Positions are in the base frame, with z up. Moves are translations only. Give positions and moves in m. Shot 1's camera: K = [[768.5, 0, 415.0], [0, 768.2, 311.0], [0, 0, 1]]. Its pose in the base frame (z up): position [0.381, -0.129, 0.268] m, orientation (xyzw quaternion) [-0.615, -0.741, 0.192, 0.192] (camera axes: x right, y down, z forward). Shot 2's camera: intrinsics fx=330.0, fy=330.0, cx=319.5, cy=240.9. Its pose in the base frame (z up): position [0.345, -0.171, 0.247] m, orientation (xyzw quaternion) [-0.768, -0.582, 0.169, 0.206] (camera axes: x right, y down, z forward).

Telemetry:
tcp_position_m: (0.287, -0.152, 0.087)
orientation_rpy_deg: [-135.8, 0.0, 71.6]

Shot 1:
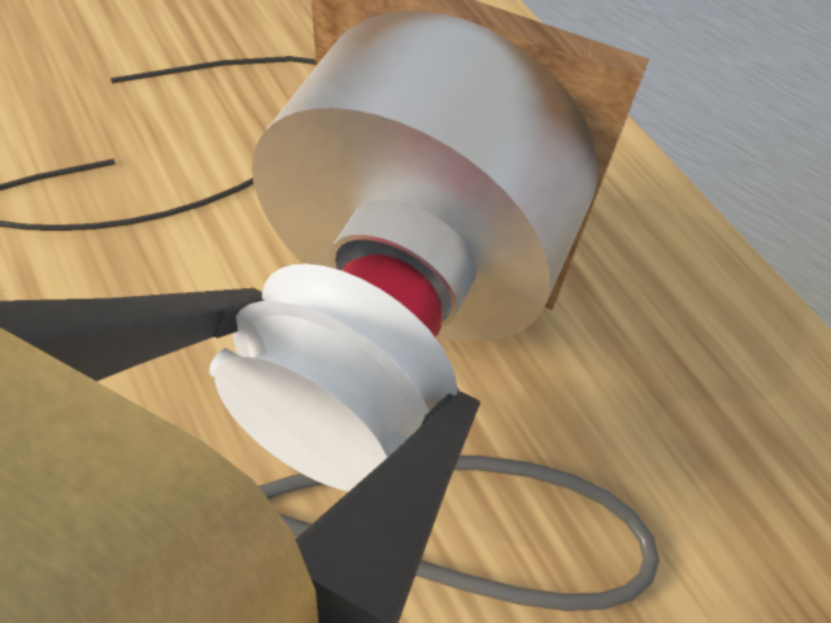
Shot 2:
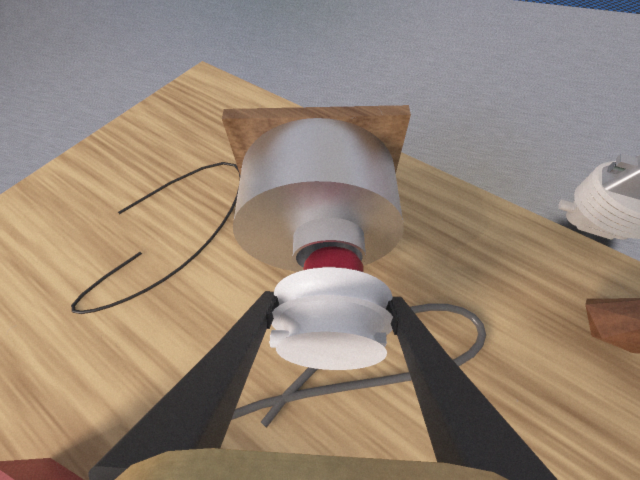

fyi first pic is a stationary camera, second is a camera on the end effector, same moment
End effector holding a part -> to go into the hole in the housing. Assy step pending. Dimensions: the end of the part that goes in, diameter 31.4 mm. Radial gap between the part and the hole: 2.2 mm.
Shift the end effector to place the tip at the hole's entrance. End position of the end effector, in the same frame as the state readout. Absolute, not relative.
(0.285, -0.154, 0.087)
